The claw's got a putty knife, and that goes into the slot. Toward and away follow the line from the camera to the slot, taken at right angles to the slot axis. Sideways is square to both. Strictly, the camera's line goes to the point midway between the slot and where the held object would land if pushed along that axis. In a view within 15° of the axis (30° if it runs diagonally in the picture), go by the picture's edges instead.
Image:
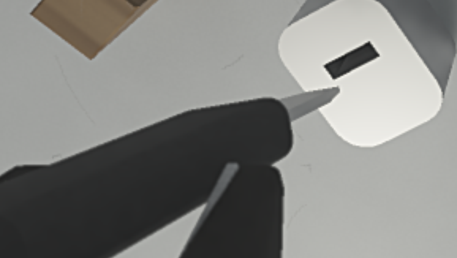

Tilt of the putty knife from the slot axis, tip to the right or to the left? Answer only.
Right
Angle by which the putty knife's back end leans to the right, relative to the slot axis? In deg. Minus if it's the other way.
-18
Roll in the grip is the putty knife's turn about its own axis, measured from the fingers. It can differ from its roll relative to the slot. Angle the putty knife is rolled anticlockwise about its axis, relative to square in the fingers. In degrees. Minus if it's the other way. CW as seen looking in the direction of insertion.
11
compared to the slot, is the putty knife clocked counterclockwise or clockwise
clockwise
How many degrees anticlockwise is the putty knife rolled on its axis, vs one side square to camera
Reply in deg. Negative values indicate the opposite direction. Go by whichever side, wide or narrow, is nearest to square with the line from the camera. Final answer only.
-14
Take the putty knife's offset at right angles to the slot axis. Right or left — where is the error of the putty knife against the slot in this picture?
Left
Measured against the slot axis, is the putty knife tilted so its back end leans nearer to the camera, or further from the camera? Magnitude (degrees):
11 degrees nearer
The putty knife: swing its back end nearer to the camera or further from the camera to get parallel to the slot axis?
Further
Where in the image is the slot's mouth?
(351, 60)
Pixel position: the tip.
(324, 91)
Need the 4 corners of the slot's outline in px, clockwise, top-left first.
(322, 65), (369, 40), (380, 56), (333, 80)
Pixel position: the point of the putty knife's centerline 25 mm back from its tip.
(256, 123)
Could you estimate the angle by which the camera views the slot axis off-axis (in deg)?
33
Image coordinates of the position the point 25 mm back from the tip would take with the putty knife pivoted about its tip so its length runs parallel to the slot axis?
(283, 166)
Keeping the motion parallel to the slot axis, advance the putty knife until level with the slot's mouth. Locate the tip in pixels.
(345, 52)
